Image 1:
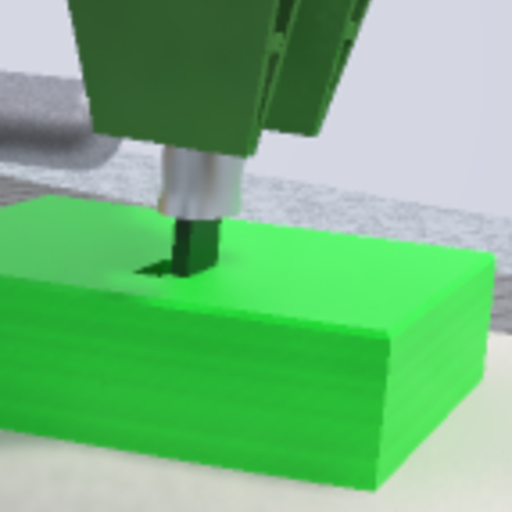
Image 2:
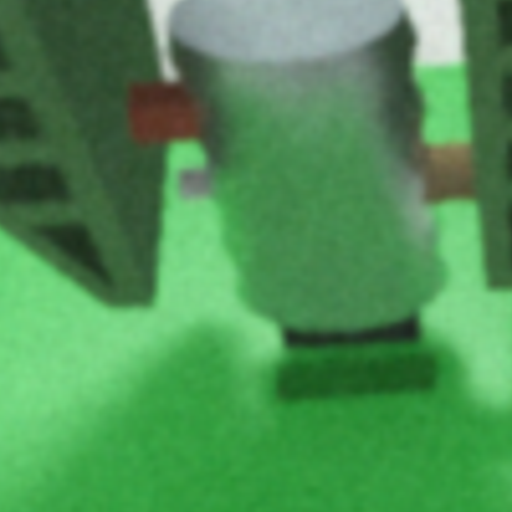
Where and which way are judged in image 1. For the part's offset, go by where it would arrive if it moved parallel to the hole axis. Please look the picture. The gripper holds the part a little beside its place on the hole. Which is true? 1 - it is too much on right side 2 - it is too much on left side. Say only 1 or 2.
1
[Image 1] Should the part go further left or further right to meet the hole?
left
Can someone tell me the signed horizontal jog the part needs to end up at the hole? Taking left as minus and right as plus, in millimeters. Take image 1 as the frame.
-3.0 mm
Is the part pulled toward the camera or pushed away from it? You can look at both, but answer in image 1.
pulled
